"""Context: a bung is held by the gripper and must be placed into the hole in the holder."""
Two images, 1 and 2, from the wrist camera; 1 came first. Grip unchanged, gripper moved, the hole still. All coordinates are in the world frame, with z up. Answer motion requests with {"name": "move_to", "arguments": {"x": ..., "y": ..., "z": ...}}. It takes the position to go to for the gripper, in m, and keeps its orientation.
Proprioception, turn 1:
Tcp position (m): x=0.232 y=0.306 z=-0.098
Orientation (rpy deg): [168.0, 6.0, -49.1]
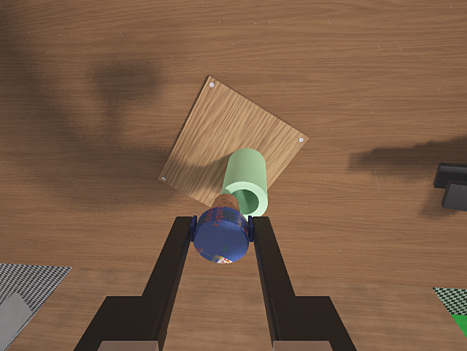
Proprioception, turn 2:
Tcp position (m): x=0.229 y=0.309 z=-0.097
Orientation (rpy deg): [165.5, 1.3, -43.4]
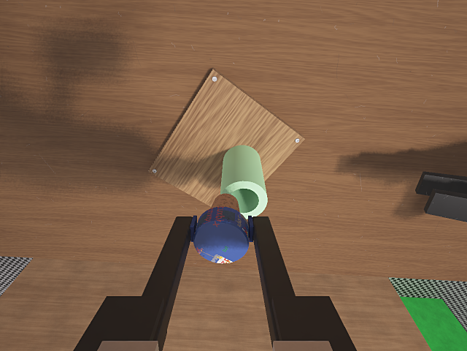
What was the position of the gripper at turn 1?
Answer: x=0.232 y=0.306 z=-0.098
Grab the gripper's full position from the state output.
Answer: x=0.229 y=0.309 z=-0.097
